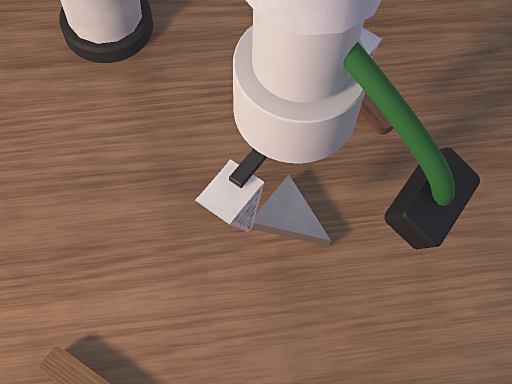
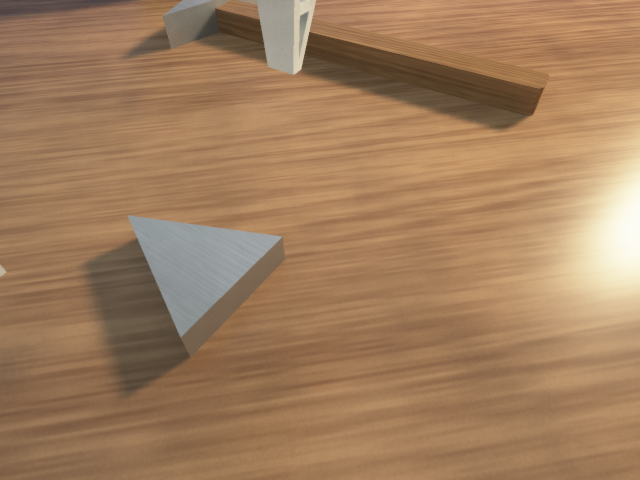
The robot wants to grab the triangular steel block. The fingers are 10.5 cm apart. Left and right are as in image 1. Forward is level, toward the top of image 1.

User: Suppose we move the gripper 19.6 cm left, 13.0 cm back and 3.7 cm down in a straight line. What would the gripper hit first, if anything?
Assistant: Nothing
